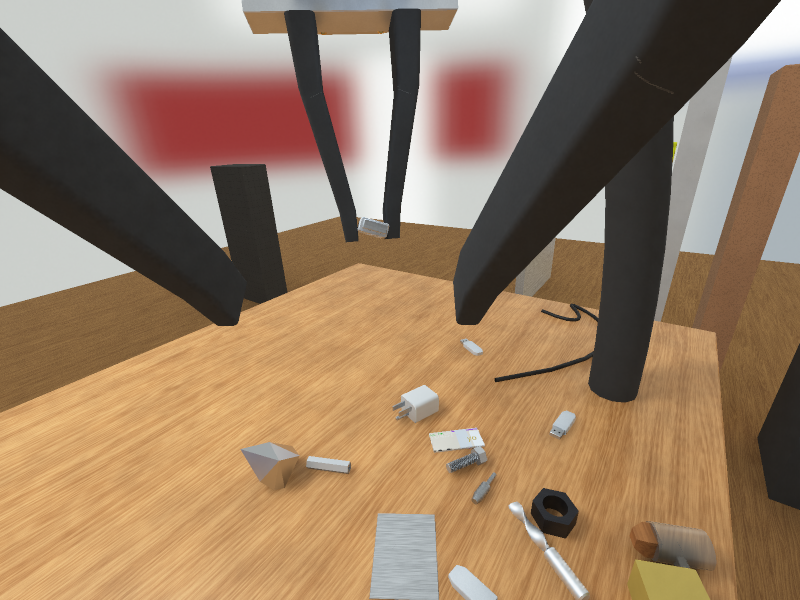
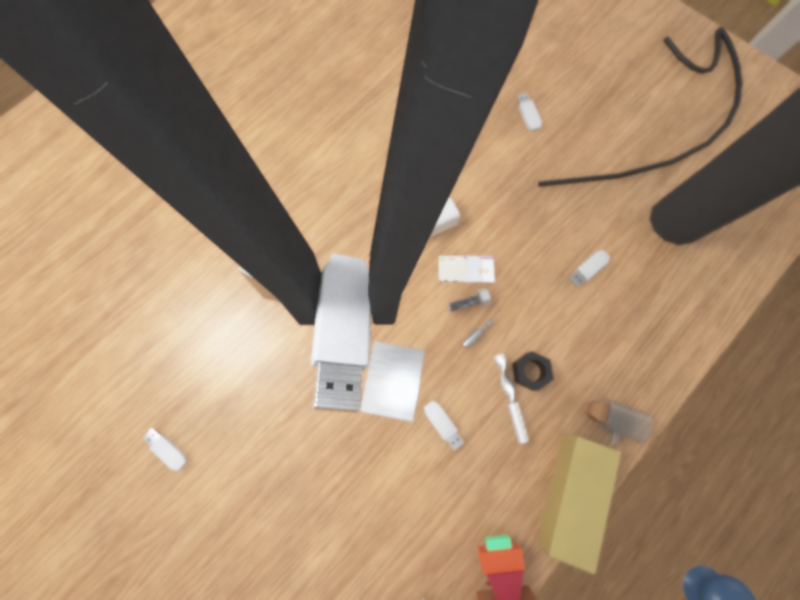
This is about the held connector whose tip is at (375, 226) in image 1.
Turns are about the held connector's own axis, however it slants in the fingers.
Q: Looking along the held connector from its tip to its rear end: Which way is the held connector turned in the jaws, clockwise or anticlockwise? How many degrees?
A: Clockwise, 20°

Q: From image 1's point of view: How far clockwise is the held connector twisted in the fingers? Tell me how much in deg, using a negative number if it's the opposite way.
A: 20

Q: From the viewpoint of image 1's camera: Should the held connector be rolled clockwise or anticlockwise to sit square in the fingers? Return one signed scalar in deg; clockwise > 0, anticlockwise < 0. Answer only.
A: -20

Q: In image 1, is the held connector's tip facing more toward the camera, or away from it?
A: Toward
